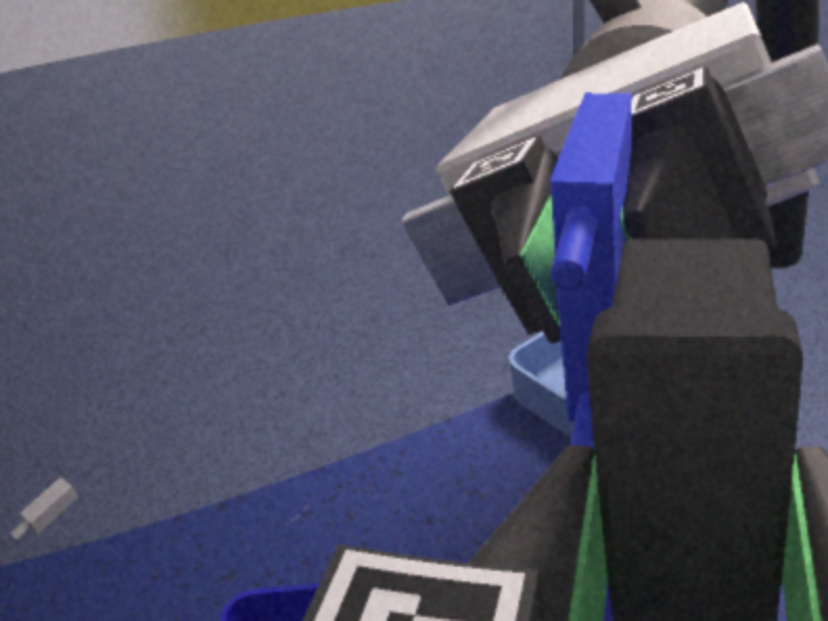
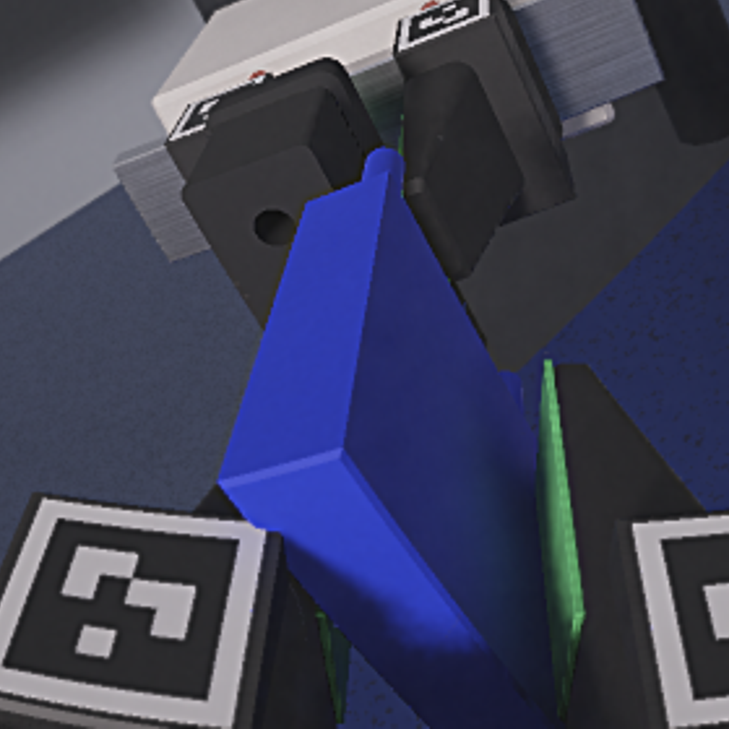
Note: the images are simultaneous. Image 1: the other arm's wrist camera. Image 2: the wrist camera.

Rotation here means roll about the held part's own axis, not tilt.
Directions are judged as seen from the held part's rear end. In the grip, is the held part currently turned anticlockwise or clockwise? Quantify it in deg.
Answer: Anticlockwise, 25 degrees
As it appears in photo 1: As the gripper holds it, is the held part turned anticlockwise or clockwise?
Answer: Clockwise
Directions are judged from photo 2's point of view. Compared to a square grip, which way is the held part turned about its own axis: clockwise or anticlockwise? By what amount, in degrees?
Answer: Anticlockwise, 25 degrees
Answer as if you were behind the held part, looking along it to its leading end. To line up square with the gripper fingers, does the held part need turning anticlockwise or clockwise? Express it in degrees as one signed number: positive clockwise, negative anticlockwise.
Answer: +25
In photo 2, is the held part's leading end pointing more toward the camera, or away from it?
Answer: Away
